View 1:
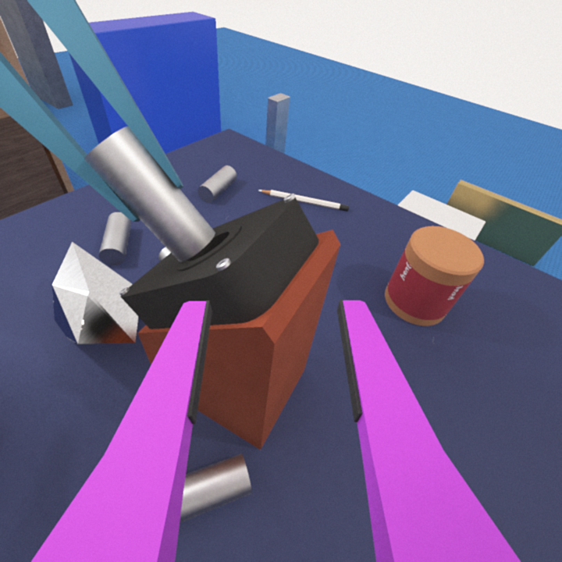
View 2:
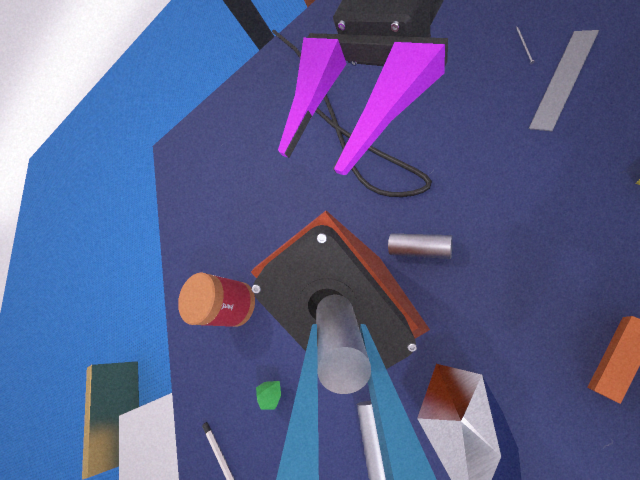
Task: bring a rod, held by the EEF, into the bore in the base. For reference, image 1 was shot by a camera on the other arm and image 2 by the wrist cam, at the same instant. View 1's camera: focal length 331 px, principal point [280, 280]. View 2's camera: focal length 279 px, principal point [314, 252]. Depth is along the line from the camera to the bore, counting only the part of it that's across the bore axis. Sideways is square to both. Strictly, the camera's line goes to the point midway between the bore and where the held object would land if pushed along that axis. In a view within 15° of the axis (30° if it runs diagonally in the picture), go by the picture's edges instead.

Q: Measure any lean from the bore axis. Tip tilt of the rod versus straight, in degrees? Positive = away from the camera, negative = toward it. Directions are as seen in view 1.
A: +4°
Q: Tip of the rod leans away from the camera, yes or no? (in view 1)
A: Yes
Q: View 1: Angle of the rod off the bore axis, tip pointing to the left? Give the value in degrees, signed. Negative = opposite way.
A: -5
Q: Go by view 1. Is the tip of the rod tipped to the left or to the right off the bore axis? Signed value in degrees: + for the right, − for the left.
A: 5
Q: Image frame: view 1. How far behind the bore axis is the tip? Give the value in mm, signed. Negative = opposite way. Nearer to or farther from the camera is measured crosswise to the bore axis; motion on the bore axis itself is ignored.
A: 2.4
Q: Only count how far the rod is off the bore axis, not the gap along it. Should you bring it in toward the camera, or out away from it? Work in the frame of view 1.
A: In toward the camera
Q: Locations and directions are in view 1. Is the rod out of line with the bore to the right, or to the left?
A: left
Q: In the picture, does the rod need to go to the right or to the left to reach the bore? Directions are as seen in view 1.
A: It needs to go to the right.
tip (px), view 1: [196, 246]
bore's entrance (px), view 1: [208, 246]
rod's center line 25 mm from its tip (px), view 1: [163, 207]
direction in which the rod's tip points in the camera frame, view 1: [0.54, 0.70, 0.46]
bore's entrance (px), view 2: [327, 306]
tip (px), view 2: [334, 311]
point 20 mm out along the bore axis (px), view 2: [326, 322]
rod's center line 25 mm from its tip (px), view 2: [337, 330]
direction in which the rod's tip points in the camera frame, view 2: [0.00, -0.23, 0.97]
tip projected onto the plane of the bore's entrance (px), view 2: [334, 309]
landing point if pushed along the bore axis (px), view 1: [200, 250]
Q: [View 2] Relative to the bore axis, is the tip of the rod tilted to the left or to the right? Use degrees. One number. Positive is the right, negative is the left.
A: -4
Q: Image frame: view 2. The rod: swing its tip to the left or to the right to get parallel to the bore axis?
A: right
